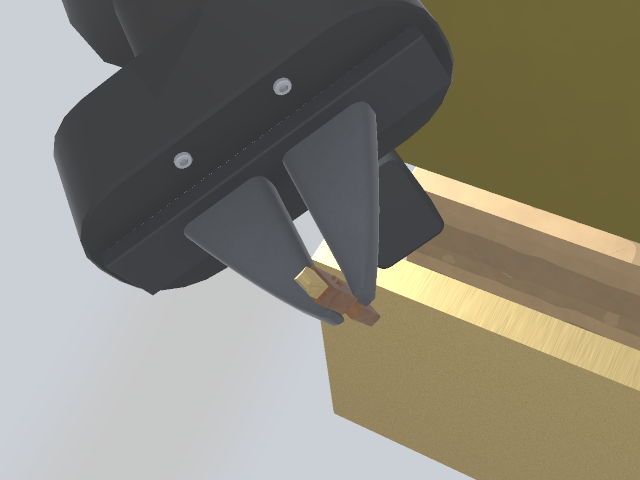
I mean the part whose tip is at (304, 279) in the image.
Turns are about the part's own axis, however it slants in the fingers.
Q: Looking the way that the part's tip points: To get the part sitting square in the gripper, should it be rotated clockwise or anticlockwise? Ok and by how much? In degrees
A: anticlockwise, 12°

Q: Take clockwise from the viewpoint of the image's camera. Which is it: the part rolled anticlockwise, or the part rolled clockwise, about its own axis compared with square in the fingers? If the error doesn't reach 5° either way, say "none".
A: anticlockwise

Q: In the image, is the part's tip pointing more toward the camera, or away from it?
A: toward

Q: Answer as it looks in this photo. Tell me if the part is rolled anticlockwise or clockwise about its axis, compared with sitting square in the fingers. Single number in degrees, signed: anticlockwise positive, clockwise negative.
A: 12

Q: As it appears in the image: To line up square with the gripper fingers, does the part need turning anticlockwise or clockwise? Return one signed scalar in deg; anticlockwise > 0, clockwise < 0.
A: -12
